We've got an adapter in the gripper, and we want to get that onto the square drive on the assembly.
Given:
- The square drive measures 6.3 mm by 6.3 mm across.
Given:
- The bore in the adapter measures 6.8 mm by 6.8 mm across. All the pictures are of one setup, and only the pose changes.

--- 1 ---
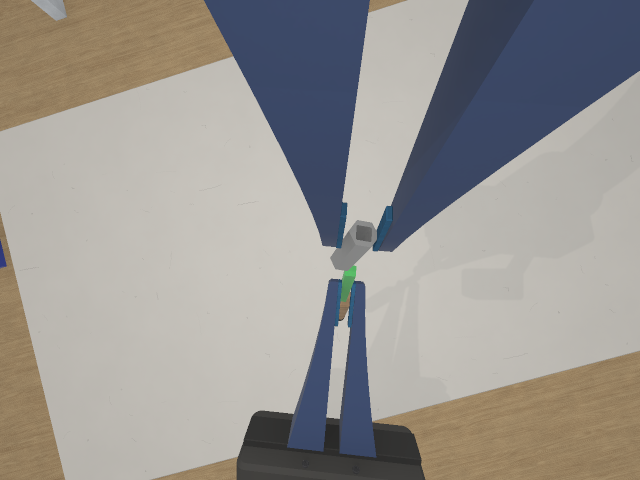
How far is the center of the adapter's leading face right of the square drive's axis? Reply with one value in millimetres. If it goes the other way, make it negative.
-5.8

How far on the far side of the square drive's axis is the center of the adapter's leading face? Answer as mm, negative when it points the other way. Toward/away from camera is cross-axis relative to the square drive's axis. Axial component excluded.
0.2

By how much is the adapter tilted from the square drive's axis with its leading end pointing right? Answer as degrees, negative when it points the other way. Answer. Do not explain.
-11

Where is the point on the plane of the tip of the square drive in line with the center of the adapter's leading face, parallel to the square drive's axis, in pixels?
(340, 267)

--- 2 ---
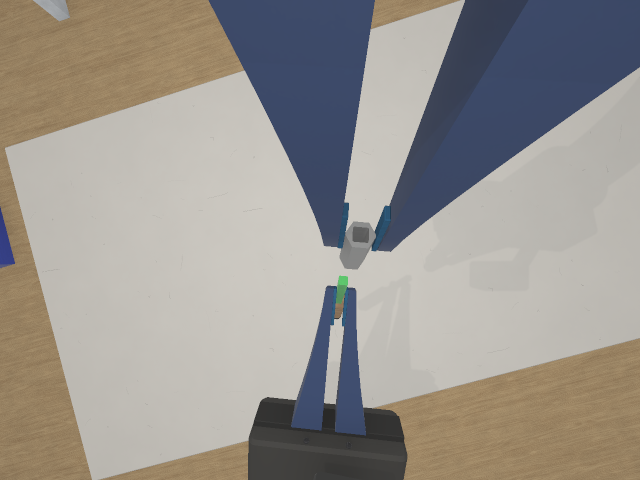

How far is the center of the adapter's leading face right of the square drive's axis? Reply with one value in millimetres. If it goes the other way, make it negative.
1.2

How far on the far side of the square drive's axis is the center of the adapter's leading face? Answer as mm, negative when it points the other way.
-0.6

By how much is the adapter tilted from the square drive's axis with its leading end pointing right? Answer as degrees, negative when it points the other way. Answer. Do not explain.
-1

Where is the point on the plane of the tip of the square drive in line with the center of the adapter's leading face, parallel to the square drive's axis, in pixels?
(344, 281)
